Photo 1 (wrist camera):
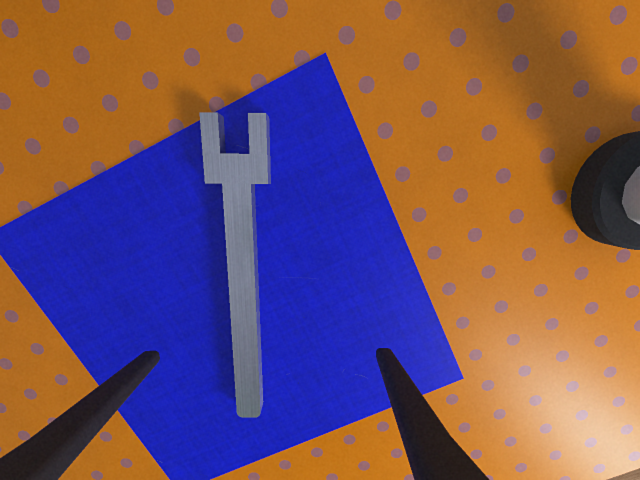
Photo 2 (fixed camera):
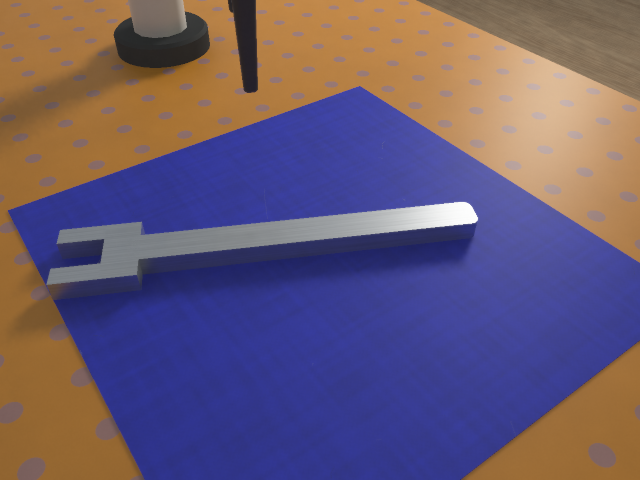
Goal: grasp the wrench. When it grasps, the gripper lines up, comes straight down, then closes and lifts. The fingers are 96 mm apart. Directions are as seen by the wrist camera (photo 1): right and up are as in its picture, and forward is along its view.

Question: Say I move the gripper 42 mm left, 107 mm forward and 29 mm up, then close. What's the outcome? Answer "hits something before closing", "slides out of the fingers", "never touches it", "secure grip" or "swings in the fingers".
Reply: secure grip
